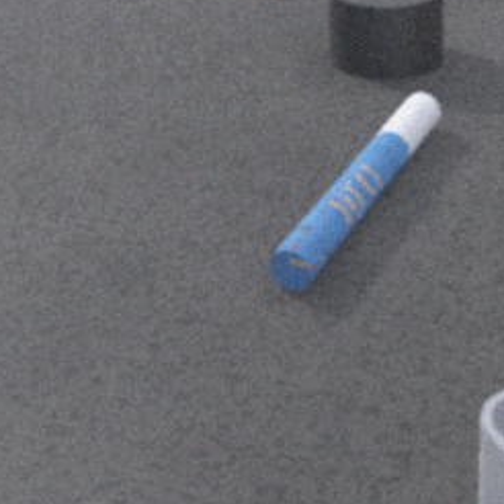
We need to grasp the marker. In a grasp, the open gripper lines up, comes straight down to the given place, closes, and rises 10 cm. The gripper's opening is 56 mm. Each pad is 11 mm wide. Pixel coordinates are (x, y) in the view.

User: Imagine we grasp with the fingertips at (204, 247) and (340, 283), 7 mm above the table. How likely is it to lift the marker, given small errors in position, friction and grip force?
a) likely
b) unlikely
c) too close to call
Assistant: a
